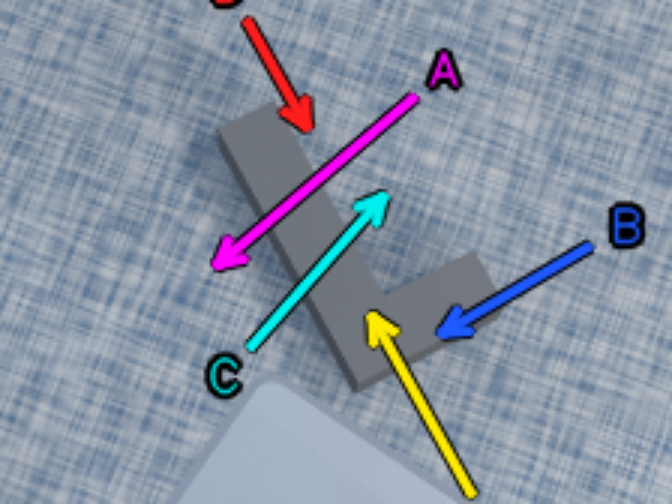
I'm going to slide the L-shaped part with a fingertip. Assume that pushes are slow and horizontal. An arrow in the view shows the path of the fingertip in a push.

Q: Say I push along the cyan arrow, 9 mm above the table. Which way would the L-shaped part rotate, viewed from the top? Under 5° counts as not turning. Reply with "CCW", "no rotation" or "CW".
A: CW
